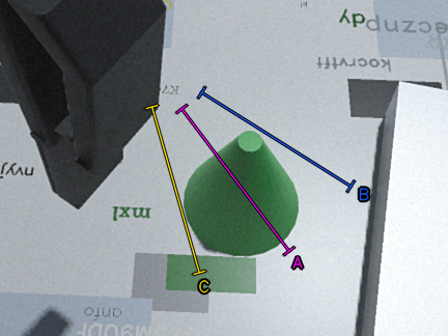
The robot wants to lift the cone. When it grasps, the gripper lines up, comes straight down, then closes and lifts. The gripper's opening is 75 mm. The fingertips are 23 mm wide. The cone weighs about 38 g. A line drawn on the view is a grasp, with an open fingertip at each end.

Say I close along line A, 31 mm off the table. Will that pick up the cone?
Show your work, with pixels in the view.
Open fingertips: [181, 108] and [289, 251]
Way in: clear.
The fingers overlap it by 22 mm from their tips.
Width at the pads: 25 mm
Once gripped, the pads press on it about 20° from head-on.
Weight: about 38 g
Center of mass: [243, 185], 3 mm horizontally from the middle of where it's gripped
The pads can hold that.
Answer: Yes
